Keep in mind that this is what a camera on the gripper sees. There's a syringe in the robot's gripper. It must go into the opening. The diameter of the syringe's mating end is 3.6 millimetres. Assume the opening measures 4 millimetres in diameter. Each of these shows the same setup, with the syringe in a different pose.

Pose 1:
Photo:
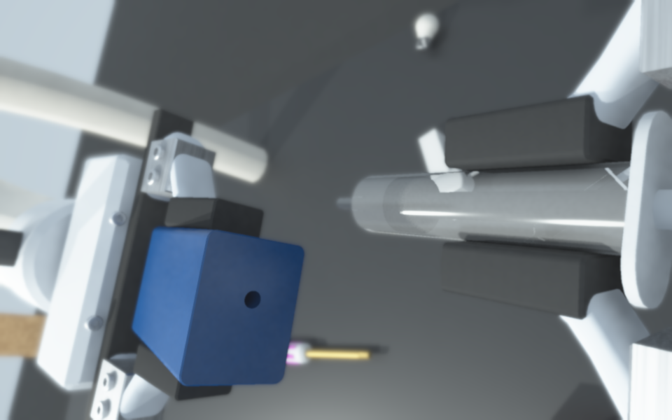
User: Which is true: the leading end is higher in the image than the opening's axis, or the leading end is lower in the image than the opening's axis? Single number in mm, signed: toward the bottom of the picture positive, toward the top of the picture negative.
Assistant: -25
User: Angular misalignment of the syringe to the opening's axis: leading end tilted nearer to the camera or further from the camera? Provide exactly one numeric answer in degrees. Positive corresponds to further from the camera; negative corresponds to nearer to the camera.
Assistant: -3.8
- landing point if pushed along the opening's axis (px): (340, 203)

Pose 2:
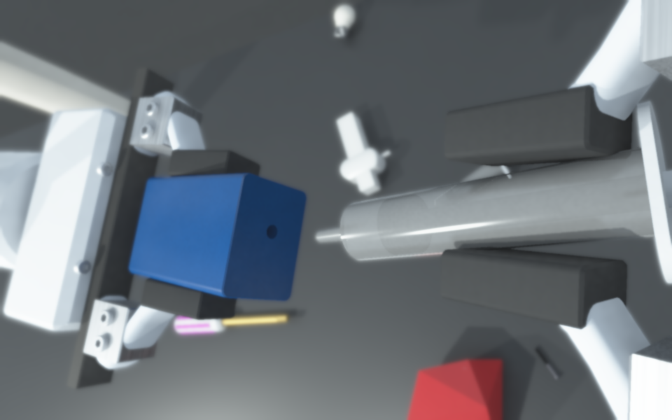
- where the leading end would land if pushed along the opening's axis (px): (266, 231)

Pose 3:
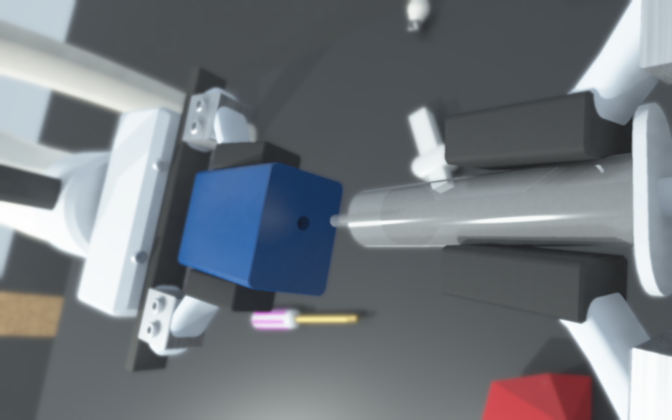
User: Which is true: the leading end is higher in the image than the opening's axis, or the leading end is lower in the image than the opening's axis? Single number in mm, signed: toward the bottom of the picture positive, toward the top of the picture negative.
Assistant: -1
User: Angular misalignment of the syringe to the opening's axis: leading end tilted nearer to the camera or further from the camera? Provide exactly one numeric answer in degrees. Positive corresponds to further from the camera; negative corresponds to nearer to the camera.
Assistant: -2.8
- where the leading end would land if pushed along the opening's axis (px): (311, 219)

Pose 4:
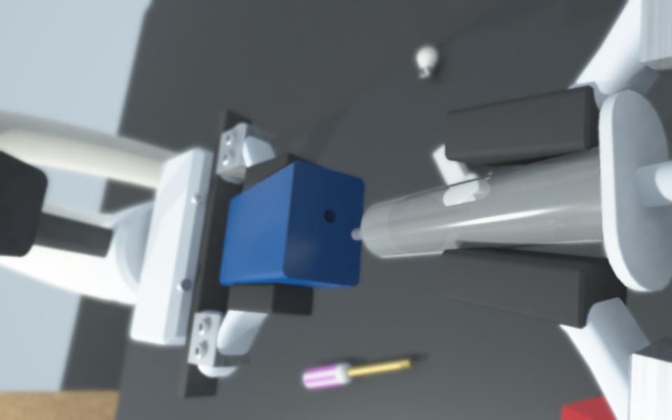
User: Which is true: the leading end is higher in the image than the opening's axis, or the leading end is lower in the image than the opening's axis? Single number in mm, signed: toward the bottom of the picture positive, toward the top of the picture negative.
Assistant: 7
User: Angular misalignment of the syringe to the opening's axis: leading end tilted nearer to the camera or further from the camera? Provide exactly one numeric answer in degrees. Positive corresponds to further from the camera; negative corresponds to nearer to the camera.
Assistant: 2.3
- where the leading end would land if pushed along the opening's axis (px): (335, 239)

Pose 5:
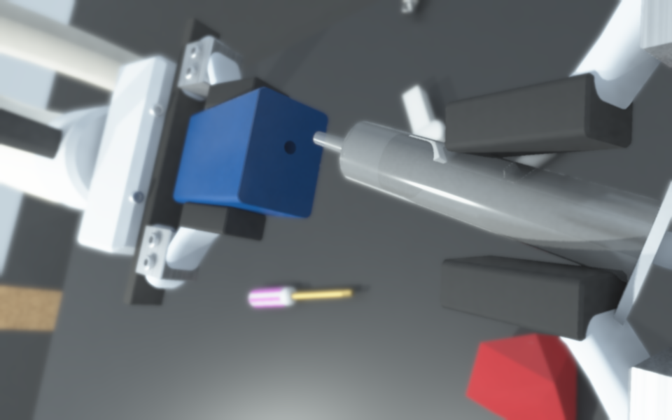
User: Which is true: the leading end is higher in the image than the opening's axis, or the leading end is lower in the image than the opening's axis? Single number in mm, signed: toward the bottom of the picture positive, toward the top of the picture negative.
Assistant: -1
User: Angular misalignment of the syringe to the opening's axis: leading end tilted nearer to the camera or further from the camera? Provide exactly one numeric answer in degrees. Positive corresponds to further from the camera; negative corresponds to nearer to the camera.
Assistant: -11.6
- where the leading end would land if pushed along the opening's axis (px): (269, 146)

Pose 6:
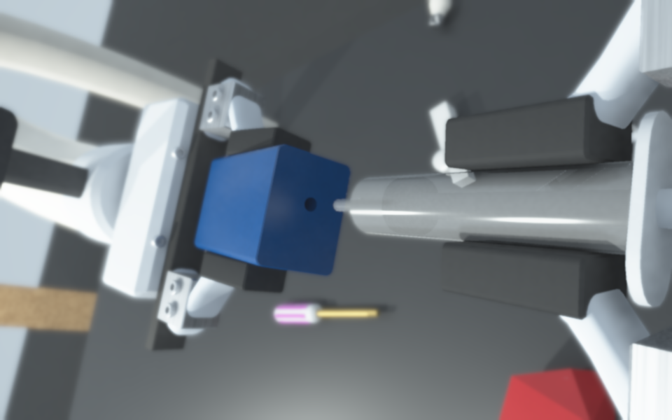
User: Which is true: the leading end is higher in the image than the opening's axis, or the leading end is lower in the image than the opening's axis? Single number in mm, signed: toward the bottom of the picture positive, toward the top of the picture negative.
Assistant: 0
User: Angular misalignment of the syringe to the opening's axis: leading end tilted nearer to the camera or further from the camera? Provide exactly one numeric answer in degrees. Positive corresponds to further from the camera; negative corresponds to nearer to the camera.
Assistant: -5.0
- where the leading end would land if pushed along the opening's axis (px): (313, 204)

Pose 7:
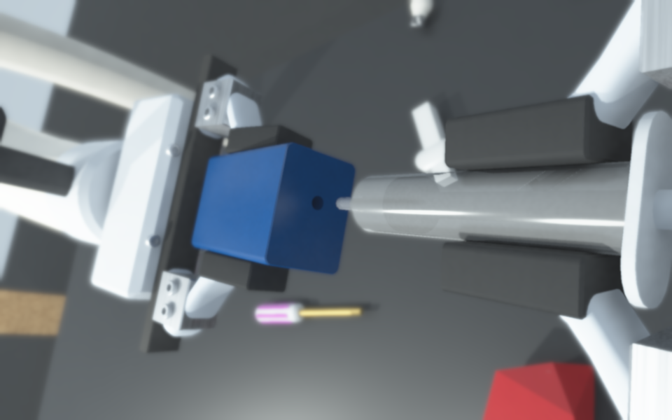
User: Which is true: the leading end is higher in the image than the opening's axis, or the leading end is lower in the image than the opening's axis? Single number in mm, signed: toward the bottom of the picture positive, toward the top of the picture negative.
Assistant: 0
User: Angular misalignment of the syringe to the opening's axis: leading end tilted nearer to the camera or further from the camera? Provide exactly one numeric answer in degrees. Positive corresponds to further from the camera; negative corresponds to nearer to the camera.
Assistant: 0.0
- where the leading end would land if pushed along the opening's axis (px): (317, 203)

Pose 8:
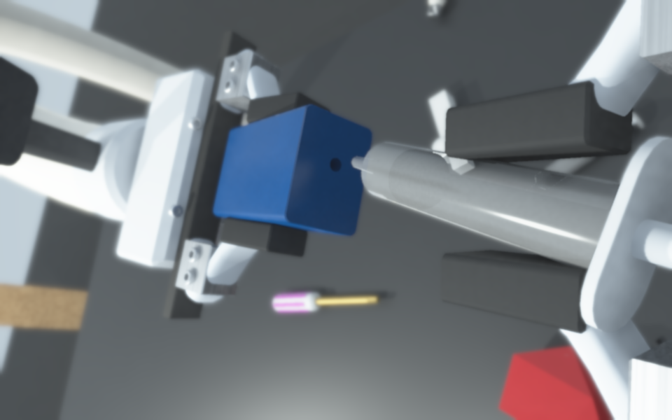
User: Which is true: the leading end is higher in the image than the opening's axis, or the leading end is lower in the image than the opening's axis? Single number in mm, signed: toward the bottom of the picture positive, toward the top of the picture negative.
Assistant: 0
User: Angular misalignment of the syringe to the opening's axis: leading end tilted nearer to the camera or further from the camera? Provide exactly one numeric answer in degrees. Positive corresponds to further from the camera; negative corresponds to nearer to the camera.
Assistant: 6.0
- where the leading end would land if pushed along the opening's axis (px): (332, 164)
